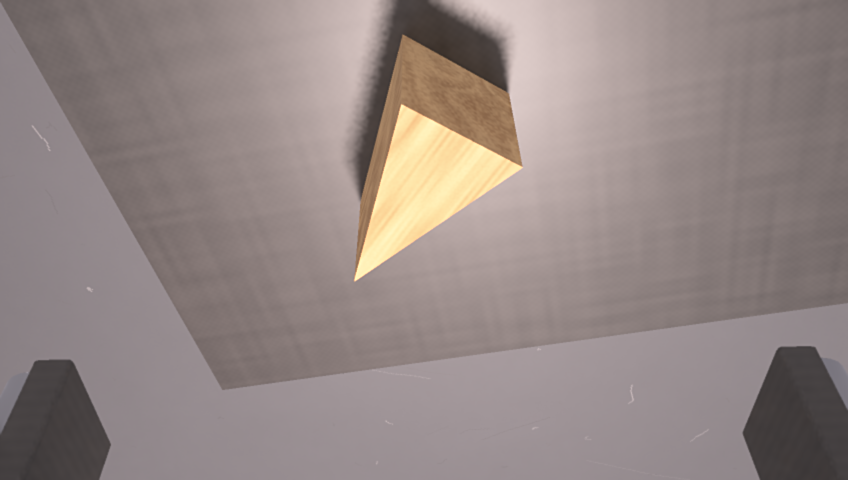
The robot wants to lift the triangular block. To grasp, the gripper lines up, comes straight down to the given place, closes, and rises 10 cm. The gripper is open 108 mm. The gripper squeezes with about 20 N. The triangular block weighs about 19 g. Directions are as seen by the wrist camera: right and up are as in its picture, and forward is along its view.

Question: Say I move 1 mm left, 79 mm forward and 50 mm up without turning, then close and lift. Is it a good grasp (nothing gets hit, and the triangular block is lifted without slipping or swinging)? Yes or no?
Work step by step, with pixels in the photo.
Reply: Open fingertips: [216, 149] and [627, 142]
Their height above the table: 16 mm
Way in: clear.
The fingers overlap it by 19 mm from their tips.
Width at the pads: 36 mm
Once gripped, the pads press on it head-on.
Weight: about 19 g
Center of mass: [422, 150], 5 mm horizontally from the middle of where it's gripped
The pads can hold that.
Answer: Yes
